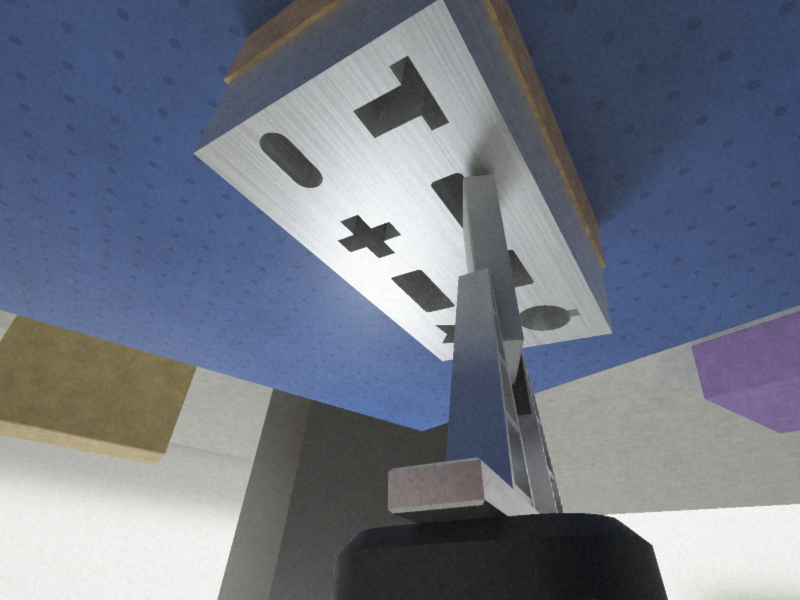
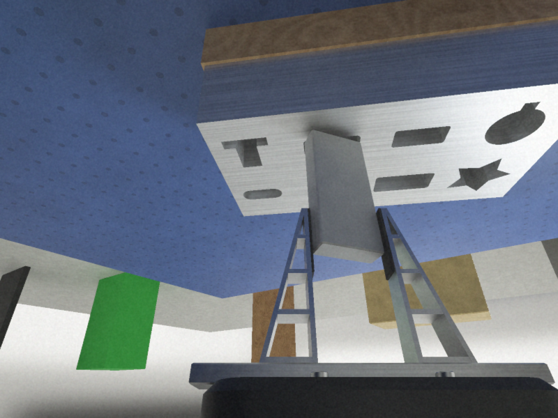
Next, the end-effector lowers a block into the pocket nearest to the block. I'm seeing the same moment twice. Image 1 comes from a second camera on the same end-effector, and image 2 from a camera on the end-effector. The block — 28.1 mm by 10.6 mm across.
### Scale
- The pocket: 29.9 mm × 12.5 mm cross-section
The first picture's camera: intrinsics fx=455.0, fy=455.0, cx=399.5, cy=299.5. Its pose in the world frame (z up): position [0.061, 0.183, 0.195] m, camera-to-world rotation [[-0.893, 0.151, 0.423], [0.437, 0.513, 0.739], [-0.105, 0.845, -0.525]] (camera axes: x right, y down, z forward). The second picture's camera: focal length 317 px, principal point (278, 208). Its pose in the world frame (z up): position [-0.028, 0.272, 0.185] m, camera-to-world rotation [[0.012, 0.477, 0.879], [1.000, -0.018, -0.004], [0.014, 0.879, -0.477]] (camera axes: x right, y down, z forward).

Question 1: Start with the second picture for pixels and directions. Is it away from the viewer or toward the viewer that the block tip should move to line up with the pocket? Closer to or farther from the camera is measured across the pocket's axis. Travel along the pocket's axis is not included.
Away
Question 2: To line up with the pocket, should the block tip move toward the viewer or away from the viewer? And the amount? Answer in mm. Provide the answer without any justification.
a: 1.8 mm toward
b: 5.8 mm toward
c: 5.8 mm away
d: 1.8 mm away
c
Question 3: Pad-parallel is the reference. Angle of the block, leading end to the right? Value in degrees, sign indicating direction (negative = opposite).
0
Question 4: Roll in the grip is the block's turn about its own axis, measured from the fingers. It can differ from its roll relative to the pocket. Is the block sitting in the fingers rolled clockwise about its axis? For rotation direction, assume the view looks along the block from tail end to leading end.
Yes
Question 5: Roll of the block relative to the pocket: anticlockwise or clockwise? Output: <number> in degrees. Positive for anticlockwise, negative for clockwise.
-26
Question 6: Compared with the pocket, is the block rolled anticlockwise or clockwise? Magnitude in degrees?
Clockwise, 26 degrees
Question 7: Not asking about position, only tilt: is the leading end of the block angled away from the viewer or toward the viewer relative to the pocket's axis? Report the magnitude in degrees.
Away, 7 degrees
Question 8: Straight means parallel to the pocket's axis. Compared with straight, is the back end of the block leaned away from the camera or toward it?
Toward the camera
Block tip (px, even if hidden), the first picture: (477, 205)
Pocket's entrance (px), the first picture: (463, 204)
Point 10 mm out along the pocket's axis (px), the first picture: (462, 224)
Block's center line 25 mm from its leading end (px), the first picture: (485, 257)
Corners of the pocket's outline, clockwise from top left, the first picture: (428, 183), (460, 171), (495, 223), (465, 233)
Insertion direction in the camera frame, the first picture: [0.11, -0.84, 0.52]
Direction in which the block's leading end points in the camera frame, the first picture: [0.00, -0.81, 0.58]
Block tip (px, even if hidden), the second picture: (332, 142)
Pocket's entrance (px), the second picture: (331, 145)
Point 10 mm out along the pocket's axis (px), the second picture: (333, 160)
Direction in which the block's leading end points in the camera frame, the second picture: [0.00, -0.81, 0.58]
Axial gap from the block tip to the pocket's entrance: 2.8 mm
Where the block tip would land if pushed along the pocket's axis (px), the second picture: (332, 138)
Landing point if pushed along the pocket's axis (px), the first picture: (477, 199)
